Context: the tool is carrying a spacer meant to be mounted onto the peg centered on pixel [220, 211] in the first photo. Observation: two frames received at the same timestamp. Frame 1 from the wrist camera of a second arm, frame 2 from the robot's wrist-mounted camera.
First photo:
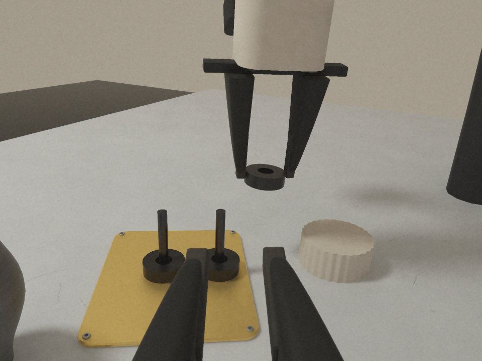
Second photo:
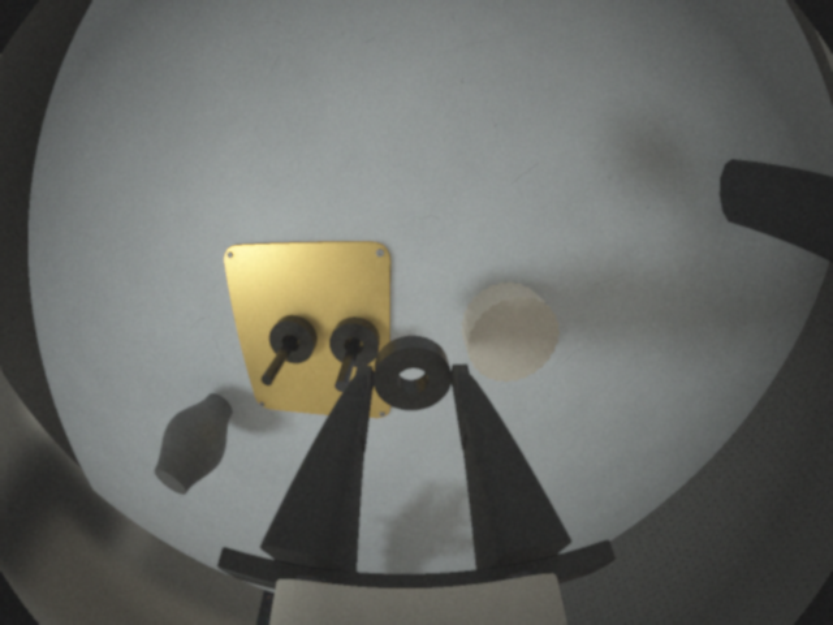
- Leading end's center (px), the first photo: (264, 182)
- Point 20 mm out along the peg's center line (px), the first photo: (221, 181)
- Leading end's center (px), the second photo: (411, 367)
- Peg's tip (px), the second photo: (341, 386)
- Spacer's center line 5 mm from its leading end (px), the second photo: (412, 375)
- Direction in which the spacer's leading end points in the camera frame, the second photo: [-0.07, -0.40, 0.91]
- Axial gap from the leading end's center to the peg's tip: 11.3 mm
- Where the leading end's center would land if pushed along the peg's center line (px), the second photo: (411, 351)
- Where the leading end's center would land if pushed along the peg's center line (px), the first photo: (262, 197)
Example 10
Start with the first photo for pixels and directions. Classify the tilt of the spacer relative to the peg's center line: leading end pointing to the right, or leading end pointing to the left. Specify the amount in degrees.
3° left
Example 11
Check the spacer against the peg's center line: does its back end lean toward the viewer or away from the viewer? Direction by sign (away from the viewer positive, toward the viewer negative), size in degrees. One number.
0
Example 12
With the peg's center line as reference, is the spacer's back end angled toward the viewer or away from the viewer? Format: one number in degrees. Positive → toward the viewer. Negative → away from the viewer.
0
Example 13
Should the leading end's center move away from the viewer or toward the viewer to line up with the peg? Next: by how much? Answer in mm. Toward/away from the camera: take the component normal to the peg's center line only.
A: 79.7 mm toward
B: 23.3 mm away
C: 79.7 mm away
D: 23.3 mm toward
D
